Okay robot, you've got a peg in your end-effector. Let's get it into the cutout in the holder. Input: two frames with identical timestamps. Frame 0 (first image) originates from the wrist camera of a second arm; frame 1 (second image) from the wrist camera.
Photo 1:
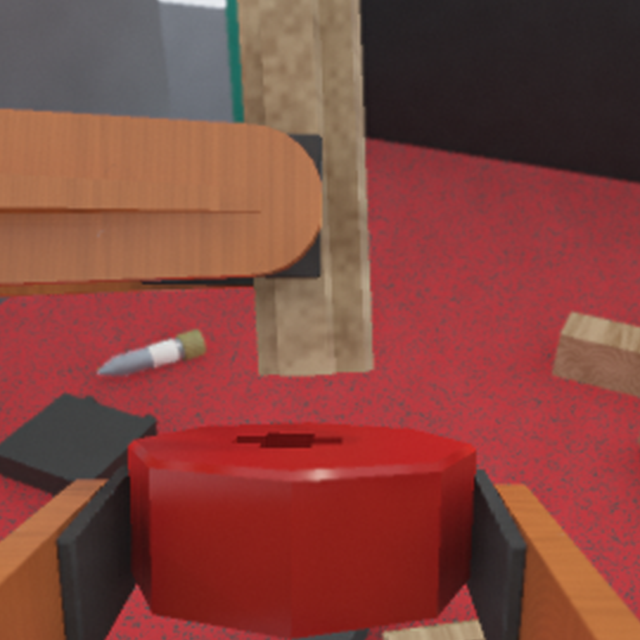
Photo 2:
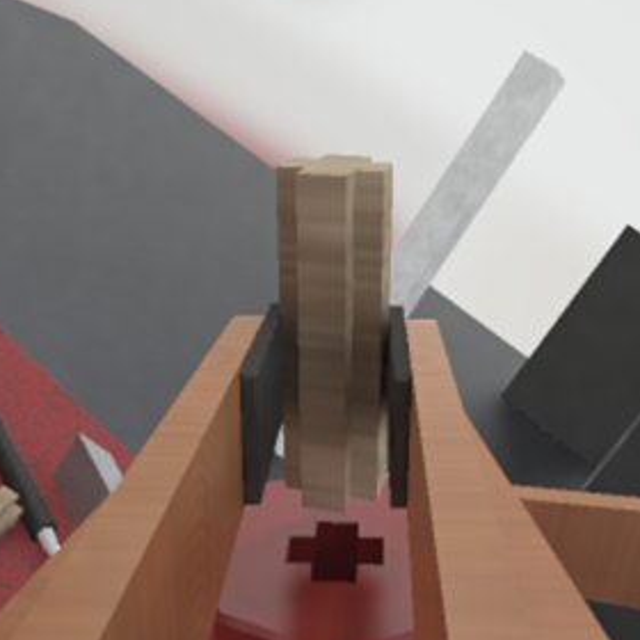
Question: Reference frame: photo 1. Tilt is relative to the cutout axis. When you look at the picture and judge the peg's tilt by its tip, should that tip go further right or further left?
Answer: The tip should go further left.
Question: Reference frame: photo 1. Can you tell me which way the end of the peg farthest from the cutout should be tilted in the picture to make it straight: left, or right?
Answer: Right
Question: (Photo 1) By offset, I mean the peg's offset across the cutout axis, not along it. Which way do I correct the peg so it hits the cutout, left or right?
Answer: left
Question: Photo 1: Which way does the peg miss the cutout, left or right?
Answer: right
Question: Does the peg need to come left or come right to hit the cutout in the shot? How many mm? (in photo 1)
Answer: Left, 4.6 mm
